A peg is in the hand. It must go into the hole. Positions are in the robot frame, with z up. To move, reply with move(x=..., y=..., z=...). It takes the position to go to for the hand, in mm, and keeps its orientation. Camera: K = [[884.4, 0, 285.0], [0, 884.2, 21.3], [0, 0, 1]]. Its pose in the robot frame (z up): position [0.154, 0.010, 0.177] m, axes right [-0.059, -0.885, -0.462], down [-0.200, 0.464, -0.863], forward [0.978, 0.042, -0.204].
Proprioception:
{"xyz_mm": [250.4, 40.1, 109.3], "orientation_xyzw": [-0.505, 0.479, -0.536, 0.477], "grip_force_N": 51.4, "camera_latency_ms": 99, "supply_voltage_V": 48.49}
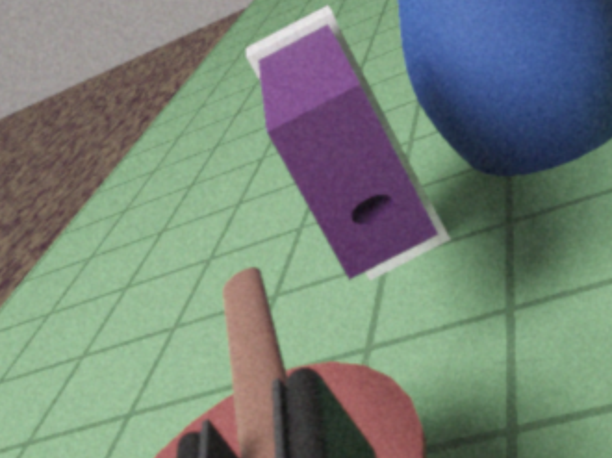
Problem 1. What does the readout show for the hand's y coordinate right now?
40.1
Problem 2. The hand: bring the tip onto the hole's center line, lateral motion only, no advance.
move(x=250.4, y=12.6, z=101.5)
